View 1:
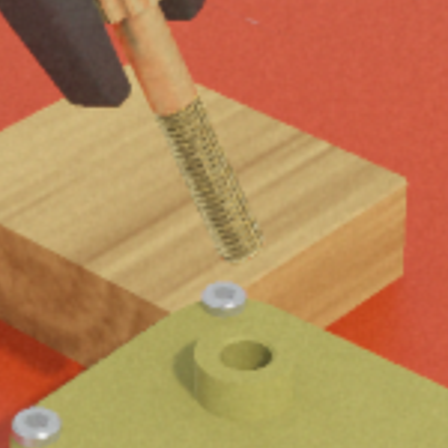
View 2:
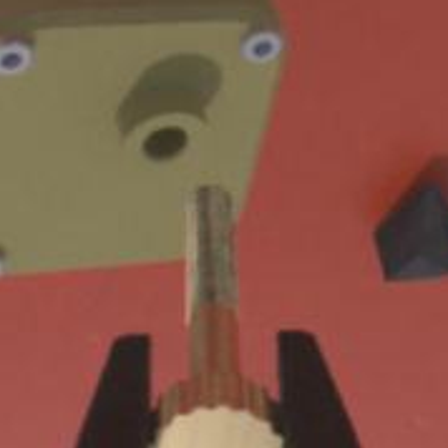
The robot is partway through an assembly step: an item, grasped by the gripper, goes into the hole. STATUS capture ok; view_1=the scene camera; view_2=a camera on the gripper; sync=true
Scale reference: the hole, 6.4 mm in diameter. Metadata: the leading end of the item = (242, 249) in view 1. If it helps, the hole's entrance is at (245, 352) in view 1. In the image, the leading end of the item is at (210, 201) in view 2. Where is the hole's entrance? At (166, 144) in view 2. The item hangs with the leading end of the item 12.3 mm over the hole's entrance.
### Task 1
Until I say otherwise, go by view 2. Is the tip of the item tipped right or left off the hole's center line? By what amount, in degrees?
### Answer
9° right
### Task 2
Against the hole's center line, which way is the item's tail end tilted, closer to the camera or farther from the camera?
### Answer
Closer
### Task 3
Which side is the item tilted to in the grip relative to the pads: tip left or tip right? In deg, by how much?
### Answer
0°
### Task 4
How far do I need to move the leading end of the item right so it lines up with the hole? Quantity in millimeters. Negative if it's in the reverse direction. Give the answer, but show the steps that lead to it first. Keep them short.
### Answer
Tip at (210, 201), hole at (166, 144)
Gap along the axis ≈ 12.3 mm
Pushed straight in, it lands at (190, 128)
Its miss has a component of 27.3 px right
Scale that way ≈ 7.23 px/mm
Offset = 27.3 / 7.23 = 3.8 mm
Answer: -3.8
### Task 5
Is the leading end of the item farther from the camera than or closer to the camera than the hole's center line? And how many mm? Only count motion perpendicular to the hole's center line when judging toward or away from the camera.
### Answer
2.0 mm closer
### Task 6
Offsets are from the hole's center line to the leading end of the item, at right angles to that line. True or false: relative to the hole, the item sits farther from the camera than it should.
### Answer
False
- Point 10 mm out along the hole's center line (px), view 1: (246, 284)
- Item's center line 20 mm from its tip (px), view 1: (182, 117)
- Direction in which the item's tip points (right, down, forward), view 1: [0.33, 0.79, 0.52]
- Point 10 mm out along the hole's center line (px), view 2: (181, 203)
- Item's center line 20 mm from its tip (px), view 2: (213, 306)
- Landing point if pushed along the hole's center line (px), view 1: (241, 332)
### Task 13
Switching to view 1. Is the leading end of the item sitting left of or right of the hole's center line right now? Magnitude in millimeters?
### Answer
0.5 mm left
